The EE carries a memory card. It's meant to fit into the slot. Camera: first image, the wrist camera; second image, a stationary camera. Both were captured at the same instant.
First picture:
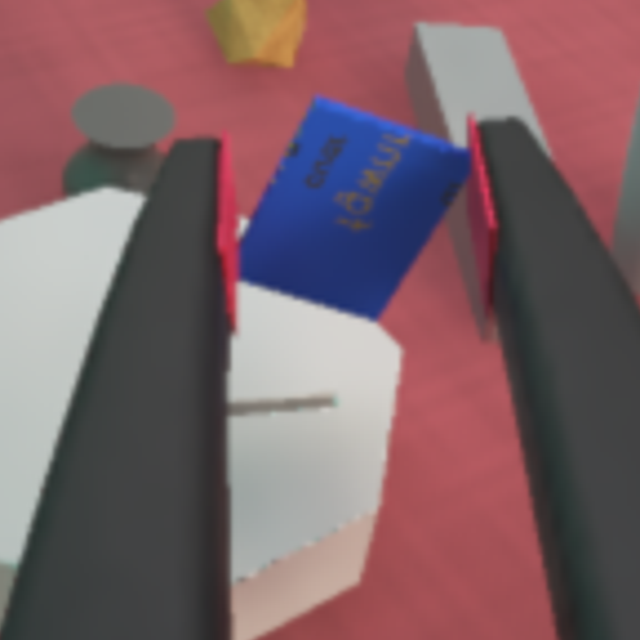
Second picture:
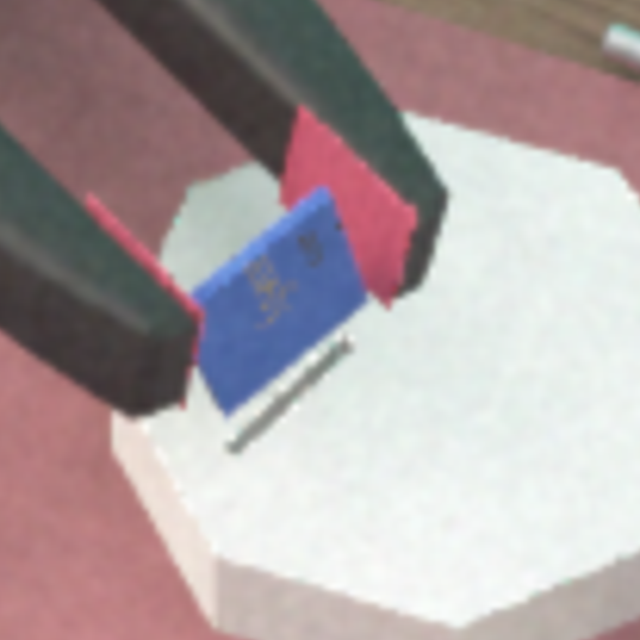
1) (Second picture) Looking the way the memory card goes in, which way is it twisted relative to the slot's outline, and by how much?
Clockwise, 11°
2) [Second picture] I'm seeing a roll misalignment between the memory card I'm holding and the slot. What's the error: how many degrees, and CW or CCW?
11° CW
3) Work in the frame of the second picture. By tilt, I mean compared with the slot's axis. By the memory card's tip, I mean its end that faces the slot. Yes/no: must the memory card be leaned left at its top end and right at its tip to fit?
no
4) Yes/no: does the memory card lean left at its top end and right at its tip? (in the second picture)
yes
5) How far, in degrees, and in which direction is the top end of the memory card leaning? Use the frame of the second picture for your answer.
11° to the left
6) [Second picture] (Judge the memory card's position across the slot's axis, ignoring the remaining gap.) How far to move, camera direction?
6.6 mm away from the camera.
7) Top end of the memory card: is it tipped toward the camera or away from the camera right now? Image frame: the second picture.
toward
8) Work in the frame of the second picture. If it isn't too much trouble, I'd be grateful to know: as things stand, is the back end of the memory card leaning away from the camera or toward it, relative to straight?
Toward
